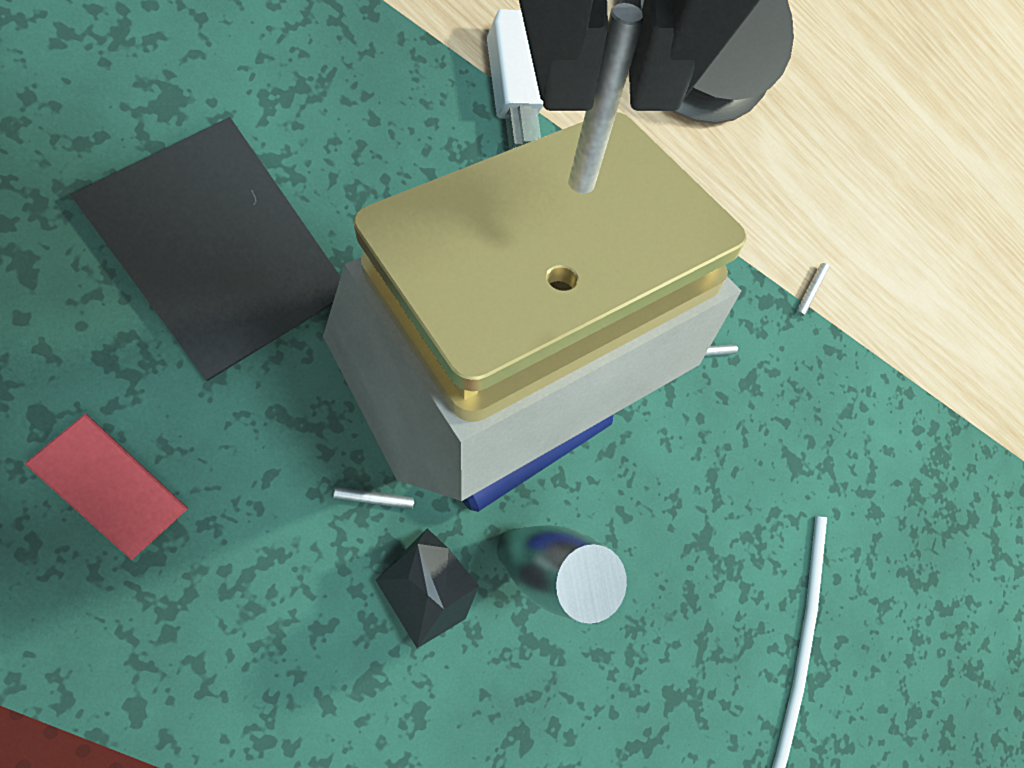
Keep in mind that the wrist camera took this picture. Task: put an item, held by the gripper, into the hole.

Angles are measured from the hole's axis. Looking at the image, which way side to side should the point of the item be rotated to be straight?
Right

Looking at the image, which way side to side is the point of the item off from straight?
Left

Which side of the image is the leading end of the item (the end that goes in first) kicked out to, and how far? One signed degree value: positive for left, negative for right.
3°
